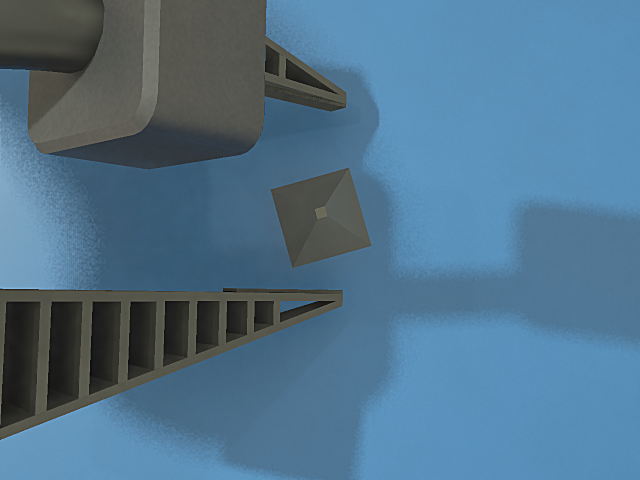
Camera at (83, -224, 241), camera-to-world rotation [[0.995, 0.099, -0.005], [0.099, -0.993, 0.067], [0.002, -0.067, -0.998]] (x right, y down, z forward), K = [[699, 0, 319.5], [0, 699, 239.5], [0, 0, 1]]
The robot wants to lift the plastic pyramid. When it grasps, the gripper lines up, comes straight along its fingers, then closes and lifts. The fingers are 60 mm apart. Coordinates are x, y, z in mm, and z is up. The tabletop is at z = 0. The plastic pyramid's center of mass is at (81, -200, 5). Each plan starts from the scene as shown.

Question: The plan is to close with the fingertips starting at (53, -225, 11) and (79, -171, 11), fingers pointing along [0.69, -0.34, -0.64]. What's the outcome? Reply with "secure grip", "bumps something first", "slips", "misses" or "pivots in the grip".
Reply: misses

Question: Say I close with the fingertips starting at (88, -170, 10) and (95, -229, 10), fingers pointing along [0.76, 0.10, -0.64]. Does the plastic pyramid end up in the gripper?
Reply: No.
